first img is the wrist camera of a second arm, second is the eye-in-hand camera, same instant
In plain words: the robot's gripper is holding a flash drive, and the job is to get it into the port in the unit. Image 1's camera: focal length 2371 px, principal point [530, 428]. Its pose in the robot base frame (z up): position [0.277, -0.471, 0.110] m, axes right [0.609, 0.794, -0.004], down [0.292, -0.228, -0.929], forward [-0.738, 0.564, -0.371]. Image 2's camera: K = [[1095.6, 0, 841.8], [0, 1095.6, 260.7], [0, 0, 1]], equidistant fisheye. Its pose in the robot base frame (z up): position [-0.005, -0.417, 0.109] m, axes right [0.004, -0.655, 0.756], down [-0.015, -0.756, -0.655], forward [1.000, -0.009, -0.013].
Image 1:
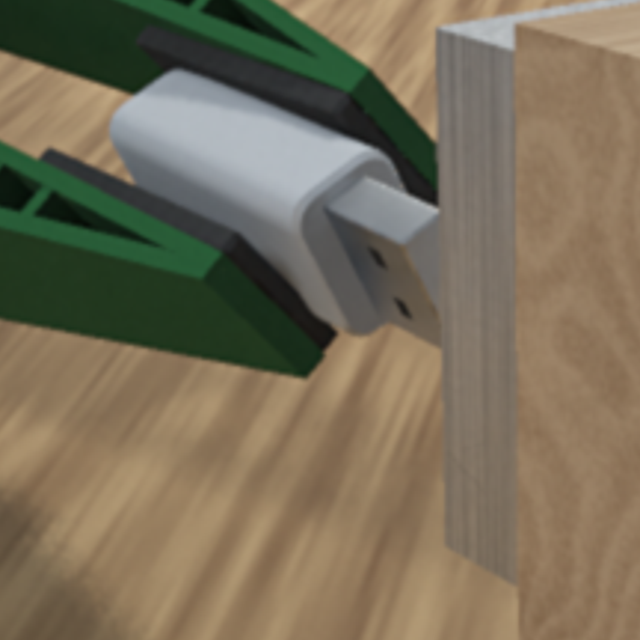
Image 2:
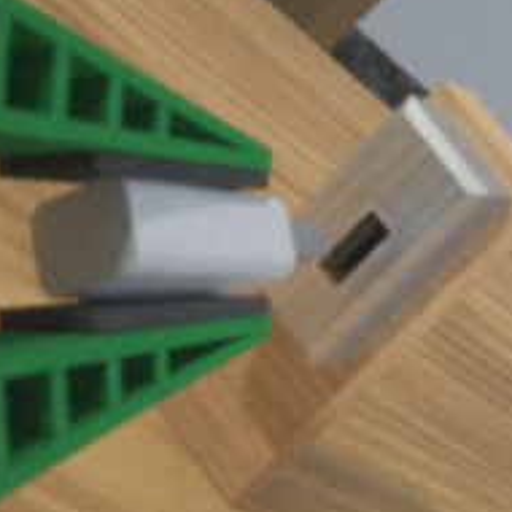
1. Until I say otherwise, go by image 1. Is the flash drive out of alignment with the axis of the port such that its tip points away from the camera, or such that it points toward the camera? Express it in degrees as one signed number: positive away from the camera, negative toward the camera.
-1
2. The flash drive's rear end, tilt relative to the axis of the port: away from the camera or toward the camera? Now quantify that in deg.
Away, 1°
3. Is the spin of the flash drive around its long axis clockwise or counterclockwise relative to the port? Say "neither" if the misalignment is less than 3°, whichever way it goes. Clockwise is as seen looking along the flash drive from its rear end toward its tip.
Clockwise
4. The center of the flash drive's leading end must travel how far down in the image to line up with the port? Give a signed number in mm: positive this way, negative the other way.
-1.6
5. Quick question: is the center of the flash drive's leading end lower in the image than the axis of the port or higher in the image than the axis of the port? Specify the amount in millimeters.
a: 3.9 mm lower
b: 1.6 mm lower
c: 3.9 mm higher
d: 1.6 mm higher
b
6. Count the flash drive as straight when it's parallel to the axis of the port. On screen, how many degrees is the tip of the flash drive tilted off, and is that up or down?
2°, down
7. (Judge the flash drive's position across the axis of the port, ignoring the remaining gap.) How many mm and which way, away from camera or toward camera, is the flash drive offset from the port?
4.0 mm away from the camera.
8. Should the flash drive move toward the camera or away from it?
toward
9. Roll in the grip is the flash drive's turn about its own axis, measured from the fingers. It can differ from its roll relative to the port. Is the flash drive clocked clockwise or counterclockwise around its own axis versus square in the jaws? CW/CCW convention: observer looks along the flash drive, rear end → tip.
Counterclockwise
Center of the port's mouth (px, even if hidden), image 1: [512, 289]
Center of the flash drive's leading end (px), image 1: [451, 286]
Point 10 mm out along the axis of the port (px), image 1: [434, 257]
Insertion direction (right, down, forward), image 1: [0.61, 0.29, -0.74]
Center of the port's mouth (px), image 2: [353, 249]
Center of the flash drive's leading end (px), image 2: [290, 251]
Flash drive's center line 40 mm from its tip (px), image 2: [114, 239]
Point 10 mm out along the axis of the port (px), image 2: [322, 249]
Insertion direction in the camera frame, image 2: [0.00, -0.02, 1.00]
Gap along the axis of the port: 11.8 mm
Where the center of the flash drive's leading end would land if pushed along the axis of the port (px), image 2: [327, 250]
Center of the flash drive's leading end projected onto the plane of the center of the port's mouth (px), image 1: [542, 325]
